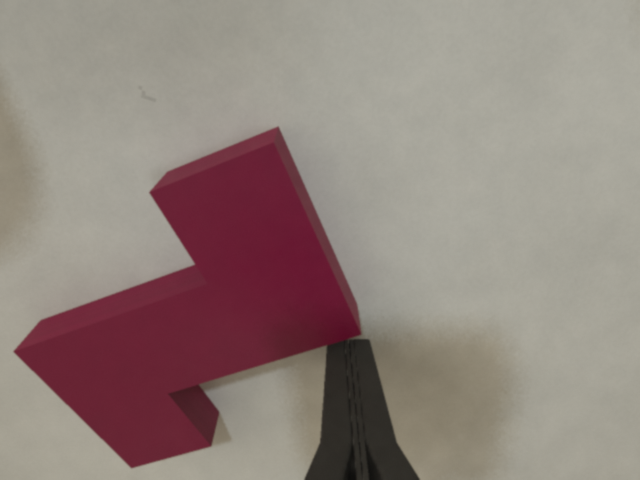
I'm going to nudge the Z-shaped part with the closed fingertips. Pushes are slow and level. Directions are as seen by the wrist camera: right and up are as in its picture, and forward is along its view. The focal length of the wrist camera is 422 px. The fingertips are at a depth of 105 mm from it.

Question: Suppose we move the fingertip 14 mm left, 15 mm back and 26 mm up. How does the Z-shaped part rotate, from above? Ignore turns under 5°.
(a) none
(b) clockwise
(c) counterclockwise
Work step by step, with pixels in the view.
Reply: The push goes from (346, 363) to (287, 260).
In the view, it goes mostly up.
The center of mass is at (192, 327).
The push's line passes right of the center of mass.
Pushing up, right of the center of mass, turns it counterclockwise.
Answer: c
